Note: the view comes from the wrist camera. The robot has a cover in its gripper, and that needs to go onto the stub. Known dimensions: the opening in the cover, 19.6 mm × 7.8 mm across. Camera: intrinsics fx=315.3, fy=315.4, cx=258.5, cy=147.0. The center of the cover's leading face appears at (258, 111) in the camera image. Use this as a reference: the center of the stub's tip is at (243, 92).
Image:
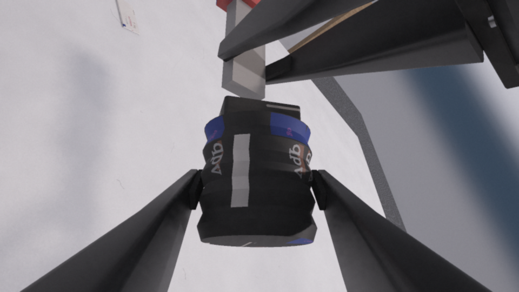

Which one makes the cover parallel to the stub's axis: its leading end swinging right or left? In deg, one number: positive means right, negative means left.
1

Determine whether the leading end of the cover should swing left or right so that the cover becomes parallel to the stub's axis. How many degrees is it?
1° right

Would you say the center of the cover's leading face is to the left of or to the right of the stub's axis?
right

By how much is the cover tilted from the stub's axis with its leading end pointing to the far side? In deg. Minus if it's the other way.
-1

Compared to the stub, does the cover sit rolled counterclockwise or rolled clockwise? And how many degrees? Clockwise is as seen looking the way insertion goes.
29° counterclockwise

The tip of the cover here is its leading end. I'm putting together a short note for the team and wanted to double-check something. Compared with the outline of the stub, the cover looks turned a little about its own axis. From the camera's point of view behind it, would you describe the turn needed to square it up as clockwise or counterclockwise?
Clockwise

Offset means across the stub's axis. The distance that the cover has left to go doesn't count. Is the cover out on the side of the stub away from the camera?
No

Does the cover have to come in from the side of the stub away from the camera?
No

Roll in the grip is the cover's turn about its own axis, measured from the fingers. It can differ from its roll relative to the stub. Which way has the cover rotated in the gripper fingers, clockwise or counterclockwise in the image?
Clockwise

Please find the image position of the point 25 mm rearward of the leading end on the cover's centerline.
(257, 168)

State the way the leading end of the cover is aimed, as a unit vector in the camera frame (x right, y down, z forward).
[0.00, -0.92, 0.40]

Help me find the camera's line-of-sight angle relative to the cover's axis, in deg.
60

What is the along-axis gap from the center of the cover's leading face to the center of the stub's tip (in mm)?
11.5

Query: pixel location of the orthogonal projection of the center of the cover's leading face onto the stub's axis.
(243, 115)

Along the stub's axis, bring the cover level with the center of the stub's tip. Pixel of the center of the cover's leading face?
(258, 89)
